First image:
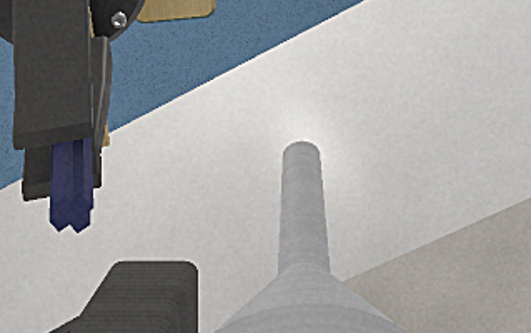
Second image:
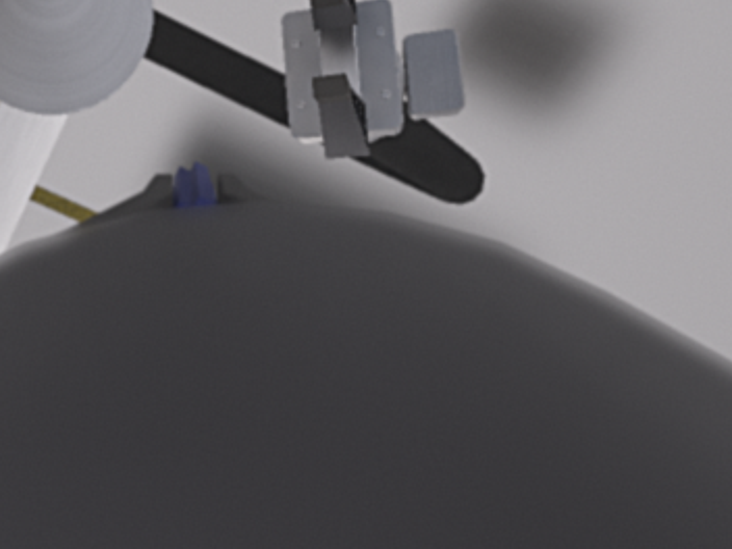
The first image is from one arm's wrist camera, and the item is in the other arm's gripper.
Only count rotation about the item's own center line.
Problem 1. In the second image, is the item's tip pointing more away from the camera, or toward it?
Away
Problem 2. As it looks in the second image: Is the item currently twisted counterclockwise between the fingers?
No
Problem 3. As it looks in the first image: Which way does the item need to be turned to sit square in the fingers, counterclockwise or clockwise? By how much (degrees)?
Clockwise, 27°
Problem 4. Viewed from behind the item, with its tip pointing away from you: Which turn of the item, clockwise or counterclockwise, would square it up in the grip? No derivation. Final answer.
Counterclockwise
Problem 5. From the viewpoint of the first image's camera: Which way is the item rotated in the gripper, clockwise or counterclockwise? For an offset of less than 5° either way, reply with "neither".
Counterclockwise
